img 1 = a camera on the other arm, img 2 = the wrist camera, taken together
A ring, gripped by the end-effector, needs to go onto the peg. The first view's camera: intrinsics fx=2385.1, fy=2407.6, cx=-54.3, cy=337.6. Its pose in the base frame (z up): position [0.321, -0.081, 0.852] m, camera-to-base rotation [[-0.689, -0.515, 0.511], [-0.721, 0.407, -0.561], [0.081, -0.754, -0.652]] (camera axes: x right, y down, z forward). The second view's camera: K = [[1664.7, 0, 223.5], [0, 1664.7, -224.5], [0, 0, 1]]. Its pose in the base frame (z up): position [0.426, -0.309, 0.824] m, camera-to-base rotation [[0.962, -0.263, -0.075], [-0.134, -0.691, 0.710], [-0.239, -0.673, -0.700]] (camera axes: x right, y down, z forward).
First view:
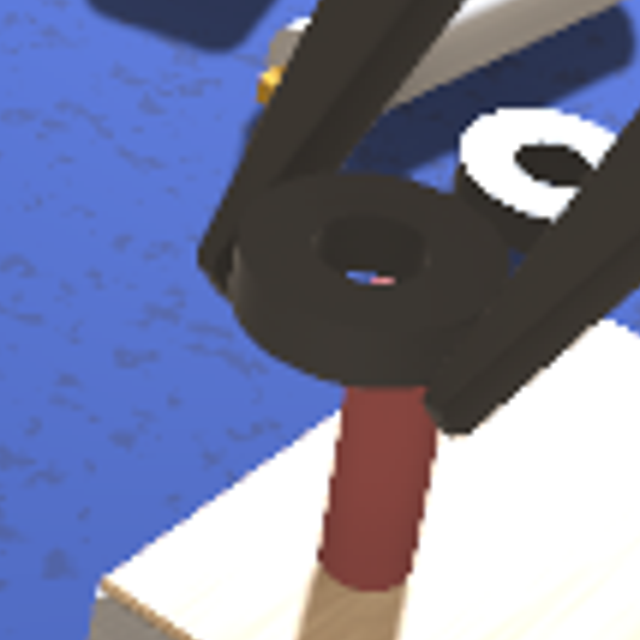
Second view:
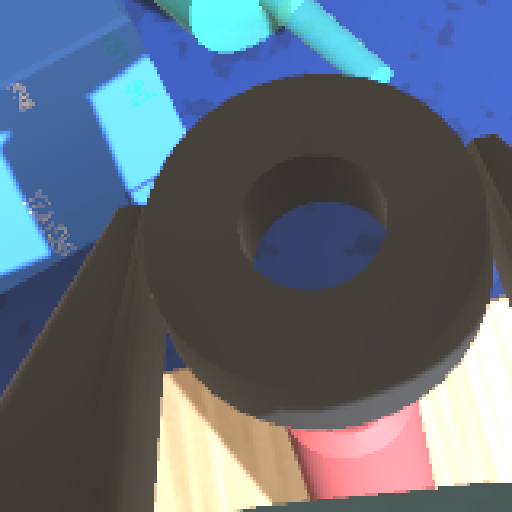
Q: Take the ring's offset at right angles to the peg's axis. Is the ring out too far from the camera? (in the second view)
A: Yes

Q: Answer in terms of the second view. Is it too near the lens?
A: No
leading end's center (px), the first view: [363, 307]
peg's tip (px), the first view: [413, 294]
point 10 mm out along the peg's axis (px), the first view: [428, 212]
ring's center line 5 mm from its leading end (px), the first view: [370, 265]
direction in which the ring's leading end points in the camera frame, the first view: [-0.03, 0.79, 0.61]
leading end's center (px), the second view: [324, 265]
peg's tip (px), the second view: [344, 381]
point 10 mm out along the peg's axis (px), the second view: [328, 320]
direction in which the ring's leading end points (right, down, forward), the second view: [0.17, 0.69, 0.70]
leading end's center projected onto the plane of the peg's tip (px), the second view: [328, 280]
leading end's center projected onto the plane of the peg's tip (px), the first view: [359, 327]

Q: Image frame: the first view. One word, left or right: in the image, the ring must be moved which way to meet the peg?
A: right

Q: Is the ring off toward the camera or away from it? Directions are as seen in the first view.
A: toward
